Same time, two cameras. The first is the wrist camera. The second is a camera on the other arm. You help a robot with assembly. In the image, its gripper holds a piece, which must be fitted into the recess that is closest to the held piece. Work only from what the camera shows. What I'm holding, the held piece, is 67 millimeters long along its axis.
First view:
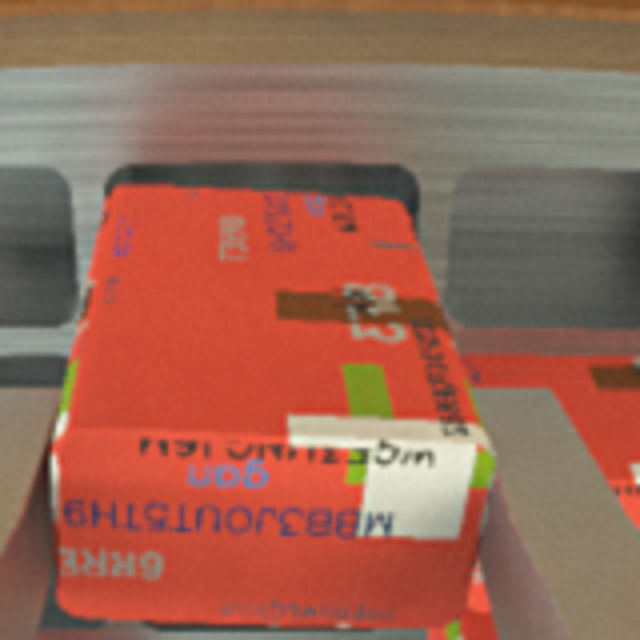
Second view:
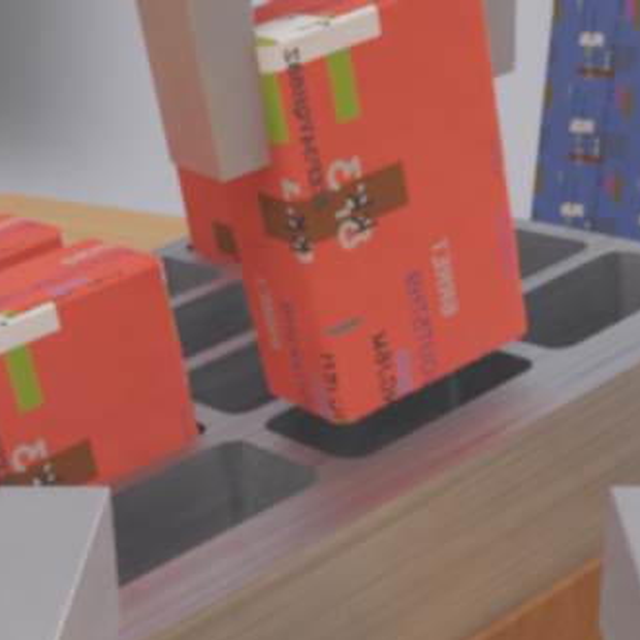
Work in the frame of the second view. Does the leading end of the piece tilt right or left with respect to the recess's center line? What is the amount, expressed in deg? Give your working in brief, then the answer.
Leading end at x=399, y=361
50 mm back along its center line: x=352, y=99
If it were straight, that would be at x=360, y=95
The difference has a component of 8.5 px left
At about 5.84 px/mm, that's 8.5 / 5.84 = 1.5 mm
Its tail end leans asin(1.5 / 50) = 2° that way, so its leading end points right
Final answer: Right, 2 degrees
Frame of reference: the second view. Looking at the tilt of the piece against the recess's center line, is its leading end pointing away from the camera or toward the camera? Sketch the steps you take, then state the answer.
If it were straight, the piece would be seen about 67° from end-on
It's seen about 65° from end-on
Its tail end leans 67 - 65 = 2° toward the camera, so its leading end points away from the camera
Final answer: Away
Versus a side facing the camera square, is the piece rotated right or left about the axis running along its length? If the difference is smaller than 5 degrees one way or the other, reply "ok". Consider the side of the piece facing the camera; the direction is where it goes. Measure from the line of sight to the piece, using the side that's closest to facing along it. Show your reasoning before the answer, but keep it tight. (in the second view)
Across its leading end, its midline runs from x=304, y=408 to x=487, y=318
Square to the camera, that would run from x=282, y=382 to x=516, y=340
So it's rolled about 34° right
Final answer: Right
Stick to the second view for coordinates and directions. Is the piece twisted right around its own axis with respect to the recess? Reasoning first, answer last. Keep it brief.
Across its leading end, its midline runs from x=304, y=408 to x=487, y=318
Matched to the recess, that would run from x=309, y=410 to x=481, y=316
So it's rolled about 4° left
Final answer: No
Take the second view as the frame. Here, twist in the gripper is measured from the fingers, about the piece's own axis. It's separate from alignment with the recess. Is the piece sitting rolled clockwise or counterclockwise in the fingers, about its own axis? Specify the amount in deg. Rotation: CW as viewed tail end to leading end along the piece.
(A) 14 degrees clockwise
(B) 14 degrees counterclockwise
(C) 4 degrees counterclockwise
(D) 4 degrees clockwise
D
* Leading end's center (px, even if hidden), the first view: x=253, y=266
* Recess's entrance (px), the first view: x=262, y=247
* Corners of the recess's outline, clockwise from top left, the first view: x=102, y=164, x=421, y=163, x=411, y=327, x=113, y=327
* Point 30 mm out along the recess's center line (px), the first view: x=260, y=339
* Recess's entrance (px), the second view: x=400, y=393
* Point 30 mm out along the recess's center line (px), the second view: x=378, y=242
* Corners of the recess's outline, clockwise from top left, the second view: x=253, y=425, x=440, y=333, x=543, y=362, x=353, y=464
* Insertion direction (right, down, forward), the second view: [0.14, 0.86, 0.48]
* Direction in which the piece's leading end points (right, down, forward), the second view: [0.17, 0.85, 0.51]
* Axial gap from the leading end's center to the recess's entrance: 5.9 mm
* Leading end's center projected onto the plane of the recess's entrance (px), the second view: x=403, y=390
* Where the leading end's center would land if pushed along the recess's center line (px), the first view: x=253, y=250
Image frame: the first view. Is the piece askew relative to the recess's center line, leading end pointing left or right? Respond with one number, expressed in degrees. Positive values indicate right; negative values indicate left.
-2
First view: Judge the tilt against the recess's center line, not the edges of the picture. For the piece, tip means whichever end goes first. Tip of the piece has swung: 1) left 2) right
1
